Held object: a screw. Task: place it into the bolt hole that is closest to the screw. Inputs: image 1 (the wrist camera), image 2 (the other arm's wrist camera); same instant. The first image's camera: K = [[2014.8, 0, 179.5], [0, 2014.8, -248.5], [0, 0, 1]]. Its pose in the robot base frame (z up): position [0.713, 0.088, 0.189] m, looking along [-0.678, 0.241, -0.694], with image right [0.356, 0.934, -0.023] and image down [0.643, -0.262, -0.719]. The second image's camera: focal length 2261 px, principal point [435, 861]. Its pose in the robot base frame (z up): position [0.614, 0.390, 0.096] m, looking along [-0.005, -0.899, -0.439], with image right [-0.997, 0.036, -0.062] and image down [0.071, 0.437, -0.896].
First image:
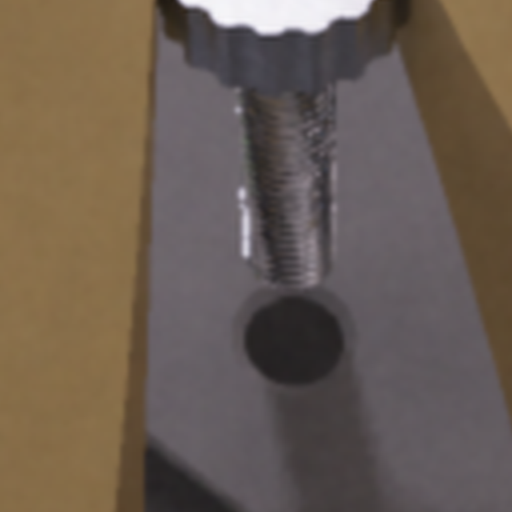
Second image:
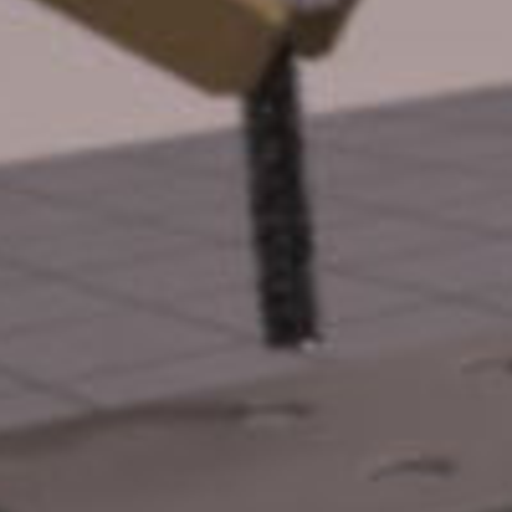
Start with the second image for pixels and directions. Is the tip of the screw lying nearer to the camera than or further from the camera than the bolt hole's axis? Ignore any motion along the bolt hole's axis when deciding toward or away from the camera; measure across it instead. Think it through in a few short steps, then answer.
The second image: tip at [293, 344], bolt hole at [271, 410]
The first image: tip at [291, 254], bolt hole at [294, 335]
Let g be the gap along the axis, d the offset away from the second image's camera, and s the offset to the right in the second image
s ≈ 3.2 mm
In the second image it looks 7.2 mm out along the axis: 0.97 g + 0.25 d = 7.2
In the first image it looks -0.5 mm across the axis (right is positive): -0.89 d - 0.46 s = -0.5
Solving: g = 7.7 mm, d = -1.1 mm
Answer: nearer
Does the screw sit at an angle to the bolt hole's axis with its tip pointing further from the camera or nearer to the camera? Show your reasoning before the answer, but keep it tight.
If it were straight, the screw would be seen about 77° from end-on
It's seen about 79° from end-on
Its rear end leans 79 - 77 = 2° further from the camera, so its tip points nearer to the camera
Answer: nearer
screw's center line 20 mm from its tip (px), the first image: [287, 121]
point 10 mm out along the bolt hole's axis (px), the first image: [296, 274]
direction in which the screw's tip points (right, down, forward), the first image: [0.05, 0.71, 0.70]
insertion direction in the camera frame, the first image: [0.02, 0.72, 0.69]
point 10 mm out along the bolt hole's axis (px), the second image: [263, 325]
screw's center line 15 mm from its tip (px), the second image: [280, 211]
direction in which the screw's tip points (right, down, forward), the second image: [0.07, 0.91, 0.41]
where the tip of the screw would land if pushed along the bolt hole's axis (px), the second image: [299, 410]
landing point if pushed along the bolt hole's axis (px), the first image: [289, 301]
